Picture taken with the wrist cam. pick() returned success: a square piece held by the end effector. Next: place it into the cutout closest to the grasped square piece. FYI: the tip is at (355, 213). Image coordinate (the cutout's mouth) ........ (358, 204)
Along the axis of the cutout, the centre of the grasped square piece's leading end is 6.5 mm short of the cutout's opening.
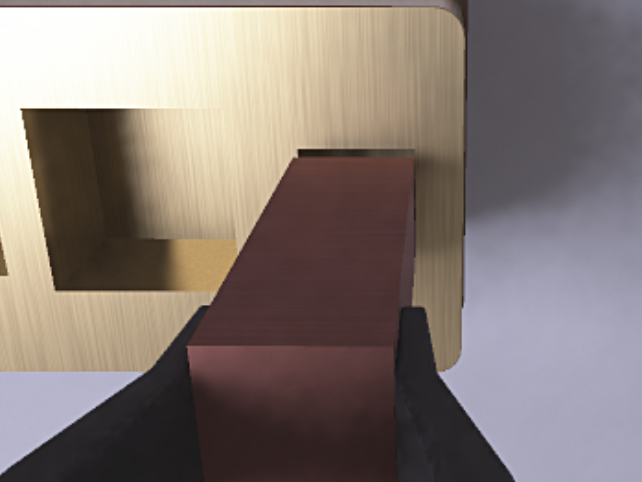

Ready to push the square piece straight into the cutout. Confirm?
Yes. It's lined up and straight, so push it straight in.
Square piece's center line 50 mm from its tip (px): (330, 307)
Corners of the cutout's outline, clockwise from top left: (297, 148), (414, 149), (416, 257), (304, 256)
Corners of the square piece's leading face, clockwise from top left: (293, 156), (413, 157), (414, 266), (300, 266)
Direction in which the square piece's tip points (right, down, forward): [0.01, -0.37, 0.93]
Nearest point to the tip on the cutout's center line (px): (355, 213)
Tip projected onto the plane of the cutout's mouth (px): (358, 204)
